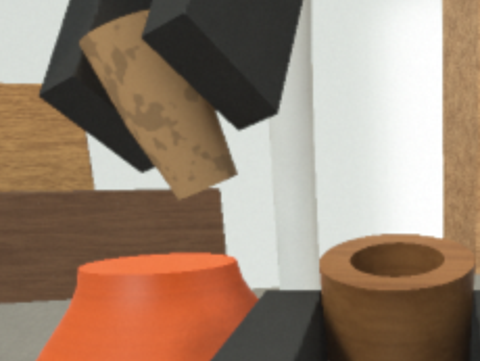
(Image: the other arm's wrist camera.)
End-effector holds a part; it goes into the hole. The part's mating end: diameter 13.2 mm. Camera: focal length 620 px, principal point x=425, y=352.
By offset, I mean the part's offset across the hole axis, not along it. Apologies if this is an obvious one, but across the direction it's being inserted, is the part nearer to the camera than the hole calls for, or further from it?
further

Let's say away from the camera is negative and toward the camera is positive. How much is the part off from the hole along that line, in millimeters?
-21.7 mm

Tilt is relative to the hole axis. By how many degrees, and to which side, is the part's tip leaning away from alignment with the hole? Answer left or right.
19 degrees, right

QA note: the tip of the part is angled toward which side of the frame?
Right

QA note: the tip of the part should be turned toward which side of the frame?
Left

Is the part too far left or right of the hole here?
left

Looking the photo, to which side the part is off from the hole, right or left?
Left

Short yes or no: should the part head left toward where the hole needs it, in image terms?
No

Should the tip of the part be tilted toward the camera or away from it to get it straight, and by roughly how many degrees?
Away from the camera, 10°
